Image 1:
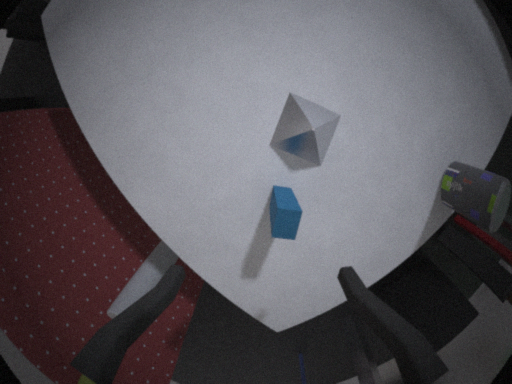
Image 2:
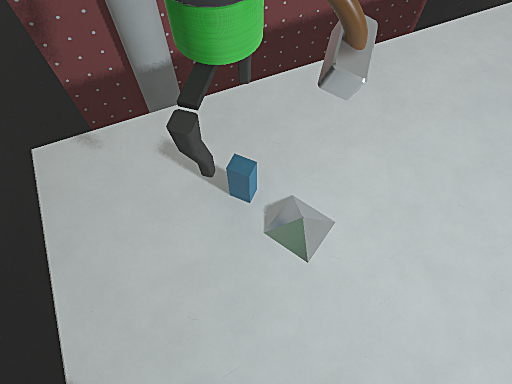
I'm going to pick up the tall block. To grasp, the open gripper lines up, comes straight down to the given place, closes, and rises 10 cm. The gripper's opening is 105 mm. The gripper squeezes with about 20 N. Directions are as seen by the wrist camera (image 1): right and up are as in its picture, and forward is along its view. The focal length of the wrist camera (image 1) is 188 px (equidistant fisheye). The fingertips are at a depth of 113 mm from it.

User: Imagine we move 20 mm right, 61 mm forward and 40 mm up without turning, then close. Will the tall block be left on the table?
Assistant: No.

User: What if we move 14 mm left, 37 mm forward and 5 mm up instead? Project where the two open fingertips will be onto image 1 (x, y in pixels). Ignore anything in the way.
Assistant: (183, 248) and (305, 251)

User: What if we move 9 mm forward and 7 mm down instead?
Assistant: (189, 275) and (332, 276)

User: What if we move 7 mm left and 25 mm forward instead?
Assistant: (187, 259) and (317, 261)

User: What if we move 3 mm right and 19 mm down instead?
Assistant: (191, 295) and (338, 295)

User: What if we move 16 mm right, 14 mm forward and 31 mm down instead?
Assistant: (214, 301) and (343, 297)

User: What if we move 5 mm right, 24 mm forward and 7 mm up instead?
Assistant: (200, 253) and (333, 253)

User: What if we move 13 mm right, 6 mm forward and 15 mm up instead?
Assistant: (204, 250) and (353, 248)

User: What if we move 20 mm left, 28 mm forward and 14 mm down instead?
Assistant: (175, 271) and (299, 277)
